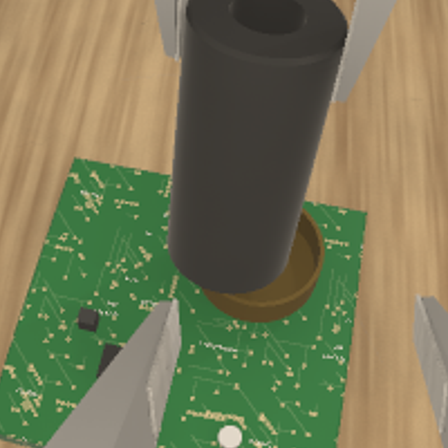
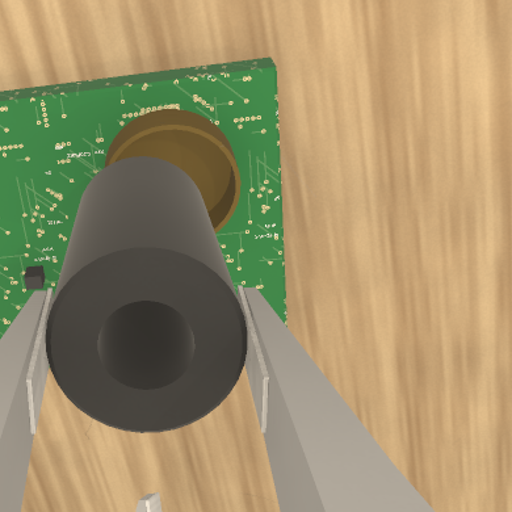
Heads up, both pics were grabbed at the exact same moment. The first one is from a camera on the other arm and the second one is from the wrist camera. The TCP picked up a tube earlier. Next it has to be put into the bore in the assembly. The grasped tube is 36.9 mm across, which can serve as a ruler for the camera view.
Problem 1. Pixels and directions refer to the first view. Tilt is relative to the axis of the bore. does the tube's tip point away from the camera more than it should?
no
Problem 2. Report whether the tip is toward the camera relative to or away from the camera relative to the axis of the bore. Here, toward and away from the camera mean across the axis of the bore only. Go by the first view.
Toward
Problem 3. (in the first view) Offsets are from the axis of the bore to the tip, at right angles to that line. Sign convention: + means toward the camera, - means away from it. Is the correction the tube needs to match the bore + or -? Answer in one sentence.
The correction is -.
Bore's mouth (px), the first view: [260, 246]
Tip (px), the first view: [228, 243]
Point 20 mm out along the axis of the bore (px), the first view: [265, 214]
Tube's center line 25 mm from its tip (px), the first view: [238, 186]
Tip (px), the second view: [141, 219]
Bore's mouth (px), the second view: [171, 189]
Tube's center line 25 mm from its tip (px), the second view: [142, 246]
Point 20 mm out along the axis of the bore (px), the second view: [174, 221]
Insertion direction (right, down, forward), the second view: [0.04, -0.44, 0.90]
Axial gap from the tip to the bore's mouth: 7 mm
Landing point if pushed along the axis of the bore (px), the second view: [141, 207]
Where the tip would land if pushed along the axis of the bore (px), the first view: [227, 254]
